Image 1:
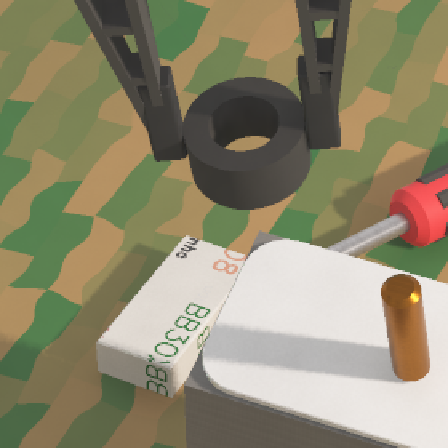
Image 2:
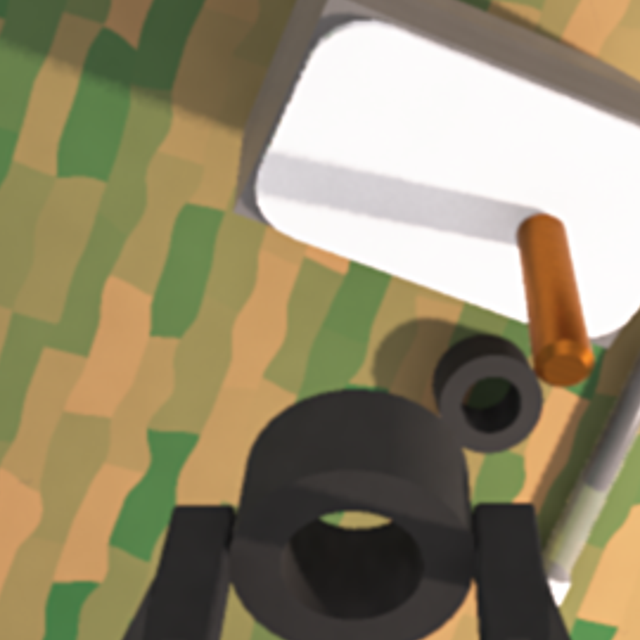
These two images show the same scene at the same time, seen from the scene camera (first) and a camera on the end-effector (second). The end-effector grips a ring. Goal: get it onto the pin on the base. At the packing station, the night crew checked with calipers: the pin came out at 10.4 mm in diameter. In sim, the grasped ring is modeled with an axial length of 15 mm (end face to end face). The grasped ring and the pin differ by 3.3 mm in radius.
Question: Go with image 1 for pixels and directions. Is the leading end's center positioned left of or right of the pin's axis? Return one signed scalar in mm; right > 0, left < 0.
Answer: -31

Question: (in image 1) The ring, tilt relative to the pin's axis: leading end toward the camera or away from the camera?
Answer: toward

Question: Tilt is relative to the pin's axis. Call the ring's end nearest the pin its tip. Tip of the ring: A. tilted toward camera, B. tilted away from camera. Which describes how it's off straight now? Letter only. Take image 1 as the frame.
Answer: A

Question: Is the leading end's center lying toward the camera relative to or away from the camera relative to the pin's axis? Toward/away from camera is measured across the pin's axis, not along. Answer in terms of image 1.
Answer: away
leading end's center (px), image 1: (251, 163)
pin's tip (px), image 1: (400, 287)
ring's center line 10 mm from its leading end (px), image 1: (246, 136)
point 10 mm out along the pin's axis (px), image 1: (397, 266)
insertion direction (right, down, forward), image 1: [0.08, 0.52, 0.85]
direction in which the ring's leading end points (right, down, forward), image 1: [0.07, 0.59, 0.81]
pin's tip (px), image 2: (564, 370)
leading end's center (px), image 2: (357, 478)
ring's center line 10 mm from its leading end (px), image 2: (354, 535)
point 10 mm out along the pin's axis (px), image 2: (572, 413)
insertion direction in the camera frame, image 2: [-0.01, -0.46, 0.89]
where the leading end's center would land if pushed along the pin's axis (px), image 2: (368, 296)
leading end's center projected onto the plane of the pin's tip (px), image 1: (270, 247)

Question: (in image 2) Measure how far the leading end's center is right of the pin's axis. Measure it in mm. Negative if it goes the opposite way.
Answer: -32

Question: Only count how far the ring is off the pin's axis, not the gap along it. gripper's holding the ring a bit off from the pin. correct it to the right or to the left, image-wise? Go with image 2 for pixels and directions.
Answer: to the right
